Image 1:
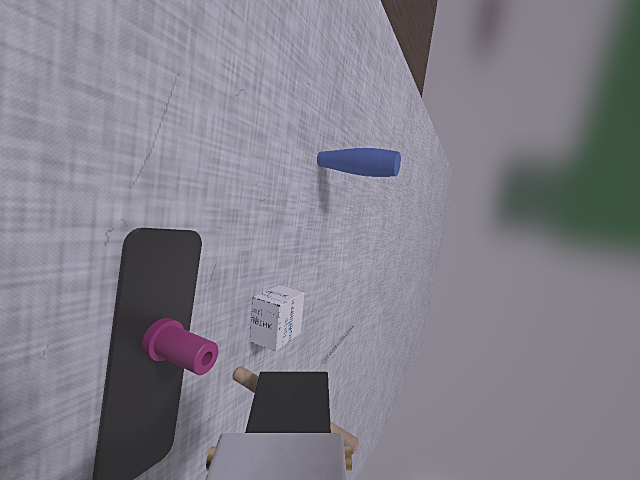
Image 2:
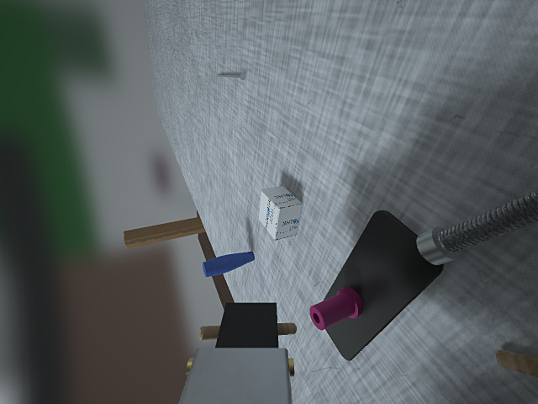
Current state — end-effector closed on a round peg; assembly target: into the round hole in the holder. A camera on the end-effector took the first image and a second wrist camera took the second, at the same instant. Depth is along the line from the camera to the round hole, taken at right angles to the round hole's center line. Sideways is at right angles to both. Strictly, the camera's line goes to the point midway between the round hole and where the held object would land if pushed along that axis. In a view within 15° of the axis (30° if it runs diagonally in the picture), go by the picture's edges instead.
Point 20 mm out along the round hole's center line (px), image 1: (248, 377)
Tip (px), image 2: (294, 328)
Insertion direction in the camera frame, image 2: [0.88, -0.17, 0.44]
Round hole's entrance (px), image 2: (316, 318)
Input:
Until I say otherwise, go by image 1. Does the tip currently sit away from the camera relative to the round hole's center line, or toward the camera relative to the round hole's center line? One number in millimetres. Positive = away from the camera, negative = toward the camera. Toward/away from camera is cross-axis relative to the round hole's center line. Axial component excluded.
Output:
+0.1
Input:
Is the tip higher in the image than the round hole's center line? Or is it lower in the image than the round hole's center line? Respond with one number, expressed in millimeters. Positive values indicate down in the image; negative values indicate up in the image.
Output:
-0.1
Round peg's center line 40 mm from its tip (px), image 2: (220, 332)
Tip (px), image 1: (235, 371)
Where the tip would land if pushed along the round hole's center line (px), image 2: (316, 318)
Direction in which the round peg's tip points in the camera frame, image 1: [-0.88, -0.43, 0.20]
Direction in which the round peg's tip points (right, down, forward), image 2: [0.88, 0.19, 0.44]
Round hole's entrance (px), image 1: (207, 358)
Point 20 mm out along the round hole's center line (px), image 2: (285, 333)
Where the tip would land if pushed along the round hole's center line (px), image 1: (207, 358)
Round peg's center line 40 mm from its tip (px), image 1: (332, 432)
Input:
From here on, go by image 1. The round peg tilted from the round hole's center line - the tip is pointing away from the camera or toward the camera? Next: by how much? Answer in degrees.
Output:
Toward, 20 degrees
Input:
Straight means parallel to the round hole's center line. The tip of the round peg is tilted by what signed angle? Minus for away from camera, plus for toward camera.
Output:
+20°
